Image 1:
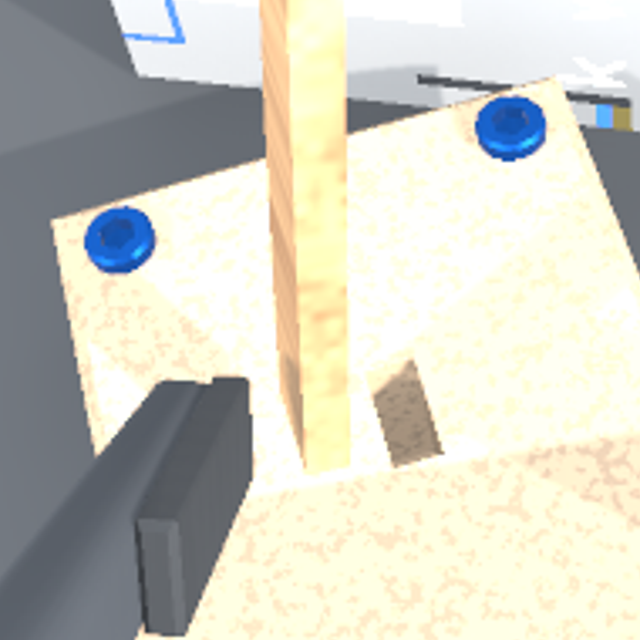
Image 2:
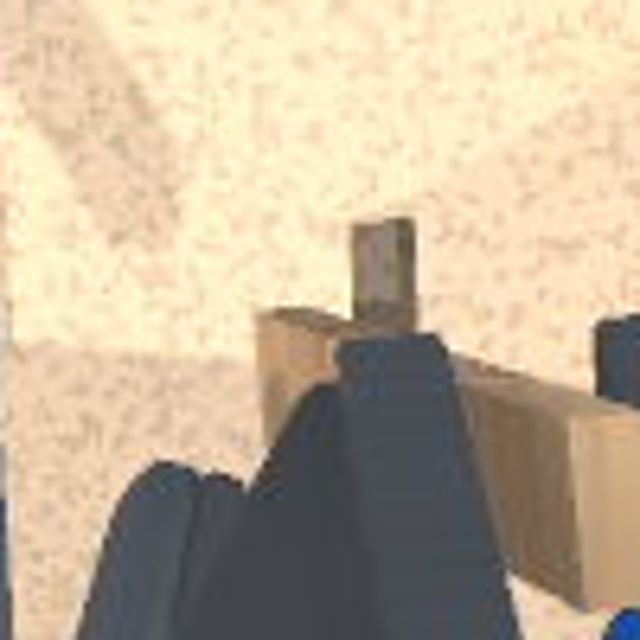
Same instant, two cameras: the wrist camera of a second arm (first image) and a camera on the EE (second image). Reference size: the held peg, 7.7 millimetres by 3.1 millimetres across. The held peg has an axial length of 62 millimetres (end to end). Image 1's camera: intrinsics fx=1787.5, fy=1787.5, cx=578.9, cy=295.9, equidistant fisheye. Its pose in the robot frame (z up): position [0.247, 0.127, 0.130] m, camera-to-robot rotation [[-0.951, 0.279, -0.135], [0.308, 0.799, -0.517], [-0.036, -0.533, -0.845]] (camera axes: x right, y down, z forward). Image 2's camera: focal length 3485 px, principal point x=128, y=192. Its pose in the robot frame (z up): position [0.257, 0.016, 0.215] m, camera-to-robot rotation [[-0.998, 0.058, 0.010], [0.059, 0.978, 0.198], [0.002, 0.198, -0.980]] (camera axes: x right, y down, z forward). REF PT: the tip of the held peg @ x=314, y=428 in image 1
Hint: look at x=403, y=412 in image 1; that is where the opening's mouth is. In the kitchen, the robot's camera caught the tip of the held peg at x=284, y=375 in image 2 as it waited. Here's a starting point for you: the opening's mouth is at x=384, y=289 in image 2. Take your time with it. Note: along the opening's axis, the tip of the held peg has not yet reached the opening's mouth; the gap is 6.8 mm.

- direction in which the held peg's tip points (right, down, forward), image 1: [-0.08, 0.69, 0.72]
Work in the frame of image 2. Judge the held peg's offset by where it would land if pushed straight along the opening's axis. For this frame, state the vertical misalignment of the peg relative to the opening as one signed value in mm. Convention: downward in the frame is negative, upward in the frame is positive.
-3.4 mm
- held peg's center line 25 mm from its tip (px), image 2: x=390, y=419
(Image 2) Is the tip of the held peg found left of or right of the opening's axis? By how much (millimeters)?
6.2 mm left
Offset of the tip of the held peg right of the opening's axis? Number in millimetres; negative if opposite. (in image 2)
-6.2
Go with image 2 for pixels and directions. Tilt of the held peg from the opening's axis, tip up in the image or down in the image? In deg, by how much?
9 degrees down
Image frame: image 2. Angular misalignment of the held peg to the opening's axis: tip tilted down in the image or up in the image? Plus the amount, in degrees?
9 degrees down
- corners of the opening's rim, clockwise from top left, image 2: x=348, y=221, x=414, y=217, x=420, y=357, x=355, y=361
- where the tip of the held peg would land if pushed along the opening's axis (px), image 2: x=278, y=346
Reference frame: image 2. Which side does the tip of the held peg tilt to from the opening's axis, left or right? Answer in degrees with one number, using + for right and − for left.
-9
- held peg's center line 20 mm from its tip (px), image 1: x=306, y=218
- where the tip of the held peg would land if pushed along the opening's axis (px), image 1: x=330, y=472
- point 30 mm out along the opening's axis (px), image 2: x=429, y=425
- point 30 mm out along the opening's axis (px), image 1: x=343, y=167
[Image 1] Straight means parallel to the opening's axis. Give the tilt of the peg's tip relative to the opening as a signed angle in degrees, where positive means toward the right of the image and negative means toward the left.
-10°
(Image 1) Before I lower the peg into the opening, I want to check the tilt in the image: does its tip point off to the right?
No
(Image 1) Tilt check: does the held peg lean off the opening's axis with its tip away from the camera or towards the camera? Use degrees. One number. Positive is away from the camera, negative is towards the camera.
-9
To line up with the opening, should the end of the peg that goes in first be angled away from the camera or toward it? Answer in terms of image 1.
away
